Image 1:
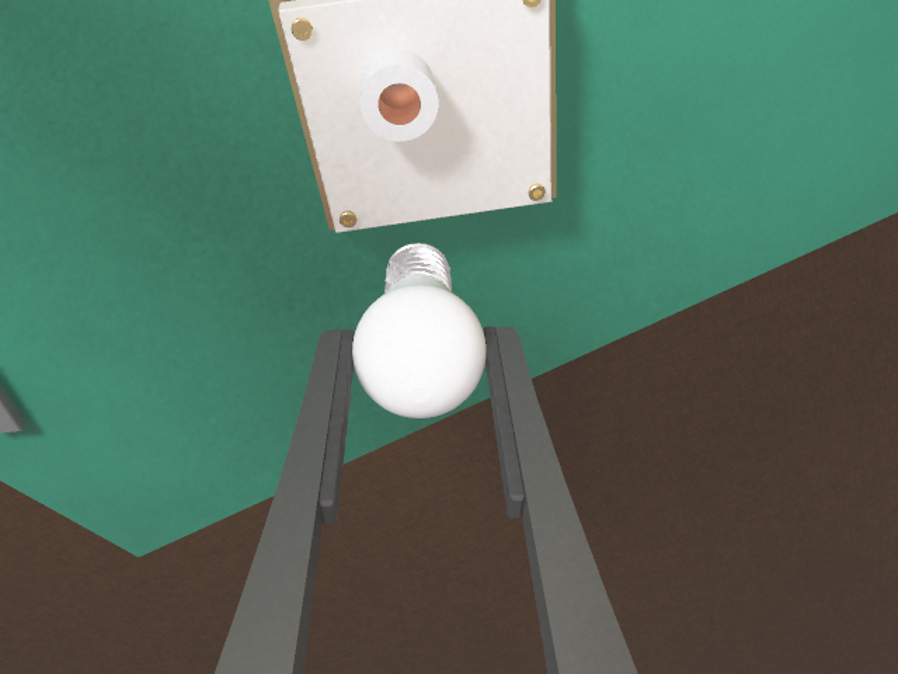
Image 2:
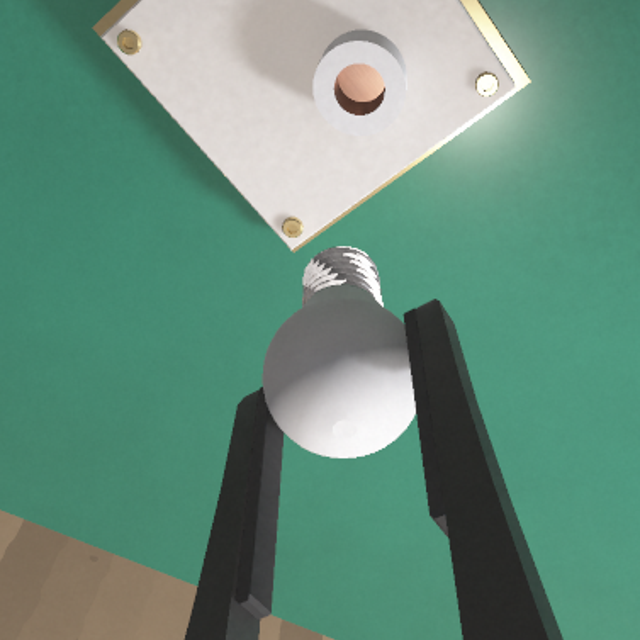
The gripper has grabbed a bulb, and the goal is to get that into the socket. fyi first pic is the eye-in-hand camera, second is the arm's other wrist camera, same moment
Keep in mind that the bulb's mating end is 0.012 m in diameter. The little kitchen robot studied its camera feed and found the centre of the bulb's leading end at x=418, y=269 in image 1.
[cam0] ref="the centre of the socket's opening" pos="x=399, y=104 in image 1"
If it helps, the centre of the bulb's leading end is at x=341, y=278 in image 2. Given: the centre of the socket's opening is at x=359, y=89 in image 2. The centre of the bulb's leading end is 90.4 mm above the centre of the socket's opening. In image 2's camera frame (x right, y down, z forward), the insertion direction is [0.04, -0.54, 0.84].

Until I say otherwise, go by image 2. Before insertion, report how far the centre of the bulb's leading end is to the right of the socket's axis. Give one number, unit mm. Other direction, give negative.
3

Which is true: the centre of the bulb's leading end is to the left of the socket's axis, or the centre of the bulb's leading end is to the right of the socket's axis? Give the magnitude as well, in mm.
Right, 3 mm

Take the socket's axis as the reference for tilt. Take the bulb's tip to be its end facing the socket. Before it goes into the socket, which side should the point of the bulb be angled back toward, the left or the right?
It should be angled back toward the right.

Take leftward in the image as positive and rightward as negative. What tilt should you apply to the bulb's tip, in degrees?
-5°

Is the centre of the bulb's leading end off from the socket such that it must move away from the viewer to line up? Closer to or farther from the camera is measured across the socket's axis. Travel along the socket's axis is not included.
No

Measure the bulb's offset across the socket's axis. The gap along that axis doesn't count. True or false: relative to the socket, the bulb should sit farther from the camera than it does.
False

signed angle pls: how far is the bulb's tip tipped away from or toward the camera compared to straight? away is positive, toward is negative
-2°

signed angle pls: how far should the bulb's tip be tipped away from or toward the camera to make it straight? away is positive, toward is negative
+2°
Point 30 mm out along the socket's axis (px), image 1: x=403, y=150
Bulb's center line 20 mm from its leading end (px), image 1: x=419, y=332
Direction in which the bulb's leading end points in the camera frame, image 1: [-0.05, -0.59, 0.81]
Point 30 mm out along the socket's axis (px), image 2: x=351, y=127
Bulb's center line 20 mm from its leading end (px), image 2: x=343, y=353
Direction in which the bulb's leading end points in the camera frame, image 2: [-0.05, -0.59, 0.81]
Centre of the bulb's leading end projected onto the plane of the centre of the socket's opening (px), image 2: x=369, y=109
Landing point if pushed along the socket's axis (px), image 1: x=400, y=86

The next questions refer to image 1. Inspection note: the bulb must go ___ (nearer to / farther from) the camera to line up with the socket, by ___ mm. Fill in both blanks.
Farther from, 5 mm

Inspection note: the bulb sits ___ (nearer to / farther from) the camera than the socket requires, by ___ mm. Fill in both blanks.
Nearer to, 5 mm
